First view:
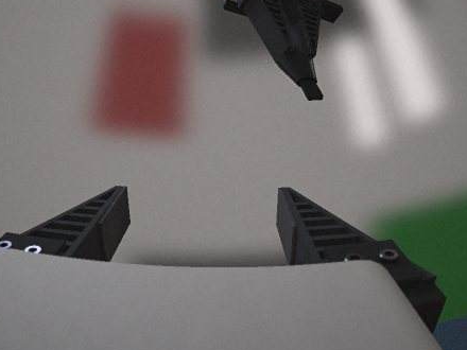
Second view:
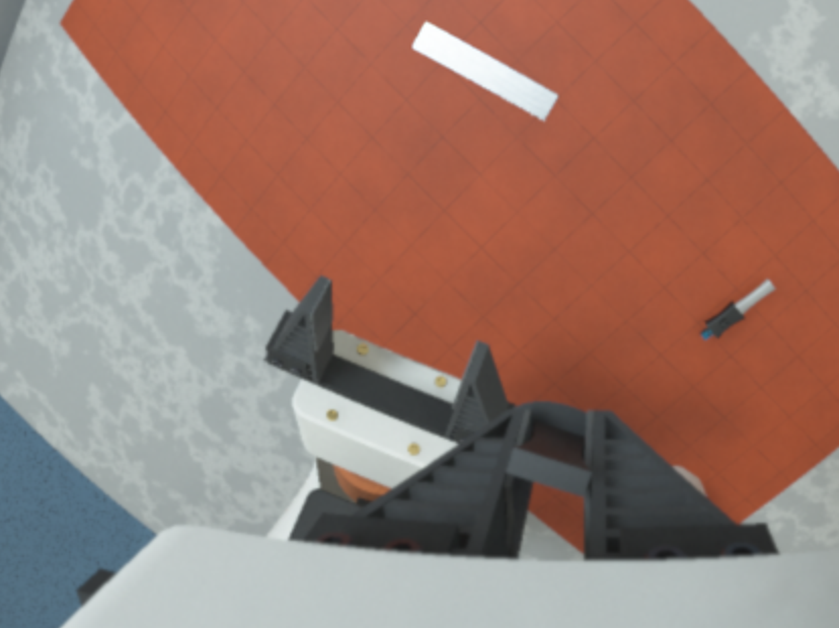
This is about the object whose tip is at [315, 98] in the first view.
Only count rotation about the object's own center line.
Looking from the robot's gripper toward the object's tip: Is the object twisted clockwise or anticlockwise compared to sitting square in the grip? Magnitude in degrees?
18 degrees clockwise

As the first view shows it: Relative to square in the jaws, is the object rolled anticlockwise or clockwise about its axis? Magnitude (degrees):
18 degrees anticlockwise

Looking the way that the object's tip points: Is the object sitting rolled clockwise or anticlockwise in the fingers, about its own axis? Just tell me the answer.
Clockwise

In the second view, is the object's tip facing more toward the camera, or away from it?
Away

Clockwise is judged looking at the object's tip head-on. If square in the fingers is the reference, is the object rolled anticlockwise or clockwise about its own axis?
Anticlockwise
